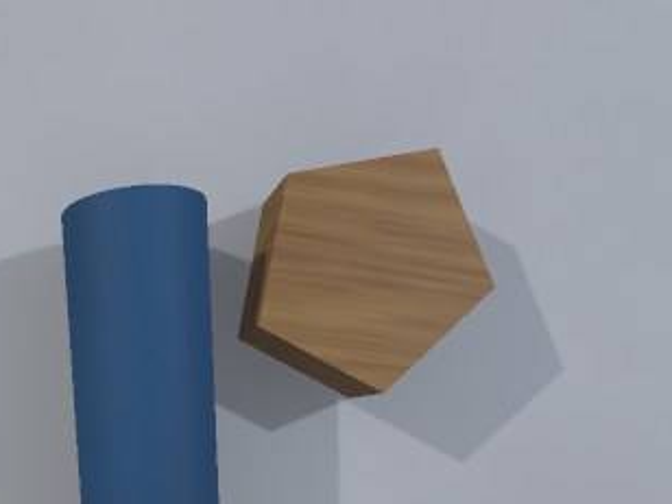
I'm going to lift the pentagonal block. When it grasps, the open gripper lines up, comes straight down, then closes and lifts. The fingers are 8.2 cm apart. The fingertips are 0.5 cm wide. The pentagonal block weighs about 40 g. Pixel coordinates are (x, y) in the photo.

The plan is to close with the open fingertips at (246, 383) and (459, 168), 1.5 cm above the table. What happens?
It's held firmly, and lifts cleanly.
